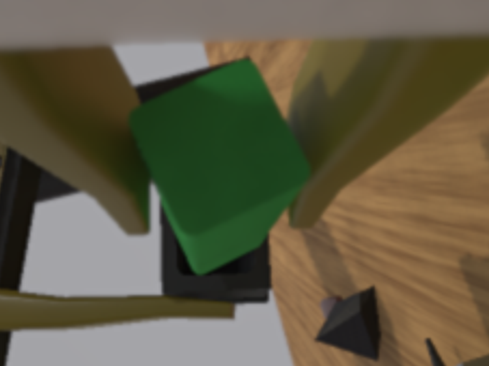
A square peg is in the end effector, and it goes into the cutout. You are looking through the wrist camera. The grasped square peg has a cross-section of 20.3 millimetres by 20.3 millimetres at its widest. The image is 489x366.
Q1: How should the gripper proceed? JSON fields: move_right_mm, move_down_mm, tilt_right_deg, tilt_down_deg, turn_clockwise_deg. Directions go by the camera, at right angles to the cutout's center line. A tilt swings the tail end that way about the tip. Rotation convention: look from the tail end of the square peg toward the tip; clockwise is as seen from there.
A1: {"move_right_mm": 0.0, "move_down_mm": -0.2, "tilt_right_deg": -1, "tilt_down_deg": -2, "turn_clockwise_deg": 24}
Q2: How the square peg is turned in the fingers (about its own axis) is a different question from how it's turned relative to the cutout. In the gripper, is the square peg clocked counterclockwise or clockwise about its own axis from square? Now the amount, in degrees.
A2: counterclockwise, 24°
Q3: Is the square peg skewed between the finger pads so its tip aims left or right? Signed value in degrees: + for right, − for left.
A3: -1
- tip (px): (214, 227)
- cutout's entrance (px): (214, 236)
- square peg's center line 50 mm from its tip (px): (216, 194)
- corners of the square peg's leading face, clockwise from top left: (164, 210), (230, 178), (263, 244), (196, 277)
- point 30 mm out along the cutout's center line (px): (213, 217)
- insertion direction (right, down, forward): [-0.03, 0.21, 0.98]
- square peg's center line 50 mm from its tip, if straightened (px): (210, 184)
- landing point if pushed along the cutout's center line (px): (214, 236)
